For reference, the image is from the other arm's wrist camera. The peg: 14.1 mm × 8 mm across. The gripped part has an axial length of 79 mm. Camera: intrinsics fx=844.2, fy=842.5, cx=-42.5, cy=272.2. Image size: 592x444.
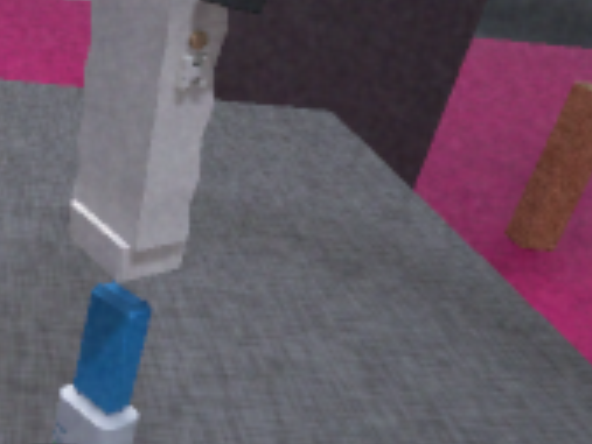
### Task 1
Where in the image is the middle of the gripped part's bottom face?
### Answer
(122, 251)
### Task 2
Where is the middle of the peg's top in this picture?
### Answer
(122, 292)
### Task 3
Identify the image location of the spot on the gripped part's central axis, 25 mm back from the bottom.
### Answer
(136, 154)
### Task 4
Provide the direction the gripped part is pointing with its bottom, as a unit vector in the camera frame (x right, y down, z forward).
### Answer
[-0.01, 0.84, 0.54]
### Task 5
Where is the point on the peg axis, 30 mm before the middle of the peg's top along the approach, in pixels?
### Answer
(147, 181)
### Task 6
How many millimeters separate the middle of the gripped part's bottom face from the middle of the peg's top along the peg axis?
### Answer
13 mm
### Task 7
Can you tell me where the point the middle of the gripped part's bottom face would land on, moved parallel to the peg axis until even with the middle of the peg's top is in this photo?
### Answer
(113, 296)
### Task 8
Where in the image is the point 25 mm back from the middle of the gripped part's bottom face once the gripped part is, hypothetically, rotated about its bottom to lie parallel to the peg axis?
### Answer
(143, 152)
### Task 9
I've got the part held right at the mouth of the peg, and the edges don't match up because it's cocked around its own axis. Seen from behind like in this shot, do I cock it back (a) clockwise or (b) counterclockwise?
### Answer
b
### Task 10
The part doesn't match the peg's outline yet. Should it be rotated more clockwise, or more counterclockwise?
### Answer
It should be rotated more counterclockwise.
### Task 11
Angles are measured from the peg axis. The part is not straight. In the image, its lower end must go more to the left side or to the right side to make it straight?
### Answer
left
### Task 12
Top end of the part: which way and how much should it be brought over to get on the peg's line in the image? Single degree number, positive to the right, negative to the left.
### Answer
3°
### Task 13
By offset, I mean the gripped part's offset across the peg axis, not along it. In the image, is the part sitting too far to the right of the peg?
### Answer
No
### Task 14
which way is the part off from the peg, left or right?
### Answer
left
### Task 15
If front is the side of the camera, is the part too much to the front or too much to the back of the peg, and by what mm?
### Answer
Too much to the front, 3 mm.
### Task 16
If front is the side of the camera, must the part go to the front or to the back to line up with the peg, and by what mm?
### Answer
To the back, 3 mm.
